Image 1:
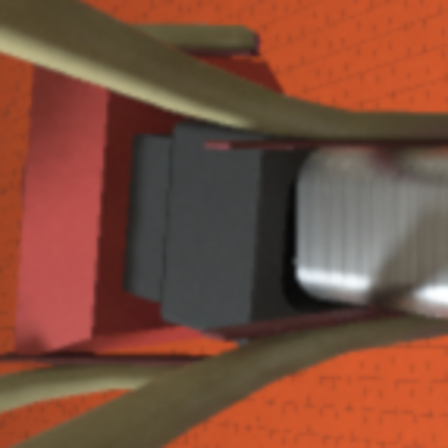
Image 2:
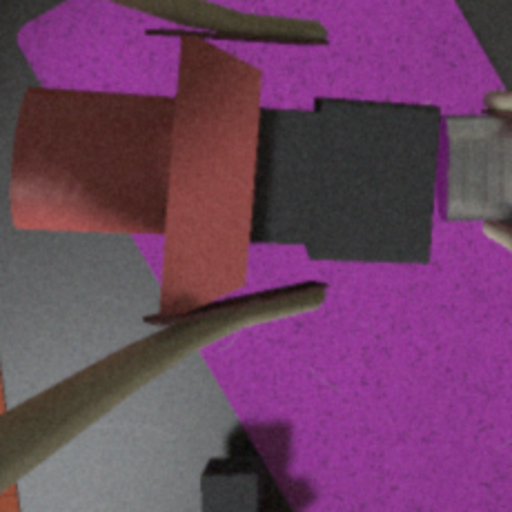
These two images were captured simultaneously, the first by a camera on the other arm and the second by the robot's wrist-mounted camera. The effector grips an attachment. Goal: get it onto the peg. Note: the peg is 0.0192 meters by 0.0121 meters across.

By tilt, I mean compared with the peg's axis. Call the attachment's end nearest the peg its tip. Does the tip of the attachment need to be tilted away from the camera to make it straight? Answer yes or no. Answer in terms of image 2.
no
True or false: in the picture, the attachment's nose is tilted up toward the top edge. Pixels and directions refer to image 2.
False
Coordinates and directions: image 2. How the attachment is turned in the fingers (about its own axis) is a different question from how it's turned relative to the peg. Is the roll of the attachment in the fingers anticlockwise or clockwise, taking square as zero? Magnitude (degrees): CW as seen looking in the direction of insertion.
0°
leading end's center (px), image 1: (324, 237)
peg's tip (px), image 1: (338, 221)
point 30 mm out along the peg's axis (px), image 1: (212, 209)
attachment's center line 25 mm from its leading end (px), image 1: (215, 214)
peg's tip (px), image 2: (442, 167)
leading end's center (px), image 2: (424, 180)
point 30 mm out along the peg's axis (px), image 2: (275, 169)
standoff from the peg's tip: 3.3 mm
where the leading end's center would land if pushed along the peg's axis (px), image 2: (442, 179)
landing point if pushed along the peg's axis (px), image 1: (339, 239)
